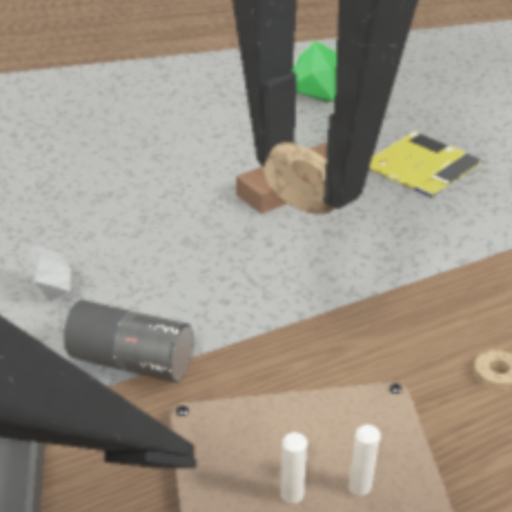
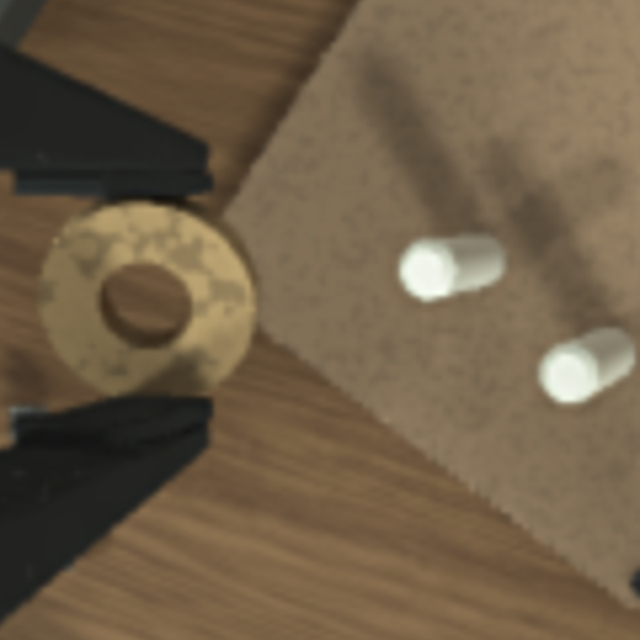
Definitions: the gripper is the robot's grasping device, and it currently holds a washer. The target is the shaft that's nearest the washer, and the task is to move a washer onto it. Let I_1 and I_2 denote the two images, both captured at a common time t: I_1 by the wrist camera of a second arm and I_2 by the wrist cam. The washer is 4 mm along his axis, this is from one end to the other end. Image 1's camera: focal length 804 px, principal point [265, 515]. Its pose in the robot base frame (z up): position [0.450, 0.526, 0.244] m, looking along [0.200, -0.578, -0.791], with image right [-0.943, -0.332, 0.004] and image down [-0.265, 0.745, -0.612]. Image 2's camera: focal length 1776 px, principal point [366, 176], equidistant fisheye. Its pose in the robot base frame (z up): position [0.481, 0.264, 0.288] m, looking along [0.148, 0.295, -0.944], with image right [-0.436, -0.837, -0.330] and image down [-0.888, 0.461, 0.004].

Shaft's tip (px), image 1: [294, 439]
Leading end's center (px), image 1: [300, 185]
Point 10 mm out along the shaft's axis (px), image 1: [295, 419]
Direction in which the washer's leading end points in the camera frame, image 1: [-0.42, 0.50, 0.76]
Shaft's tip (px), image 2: [424, 270]
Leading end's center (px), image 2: [153, 288]
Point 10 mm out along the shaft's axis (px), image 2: [403, 273]
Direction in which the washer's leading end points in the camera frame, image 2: [0.06, -0.34, 0.94]
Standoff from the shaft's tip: 92.8 mm
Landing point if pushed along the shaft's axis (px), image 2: [431, 248]
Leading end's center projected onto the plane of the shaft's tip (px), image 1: [290, 432]
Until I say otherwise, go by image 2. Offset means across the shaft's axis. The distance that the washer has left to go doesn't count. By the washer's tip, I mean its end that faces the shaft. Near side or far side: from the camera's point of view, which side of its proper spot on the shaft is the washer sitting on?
Near side
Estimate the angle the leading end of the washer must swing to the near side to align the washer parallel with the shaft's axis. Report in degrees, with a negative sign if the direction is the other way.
12
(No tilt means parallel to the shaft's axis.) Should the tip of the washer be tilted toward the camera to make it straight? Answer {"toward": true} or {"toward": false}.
{"toward": true}
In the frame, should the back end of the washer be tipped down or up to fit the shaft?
up
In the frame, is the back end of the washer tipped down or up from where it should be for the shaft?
down
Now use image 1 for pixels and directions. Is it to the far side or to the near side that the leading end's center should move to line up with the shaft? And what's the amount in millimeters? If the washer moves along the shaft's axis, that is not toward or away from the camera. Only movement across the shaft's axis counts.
3.0 mm to the near side
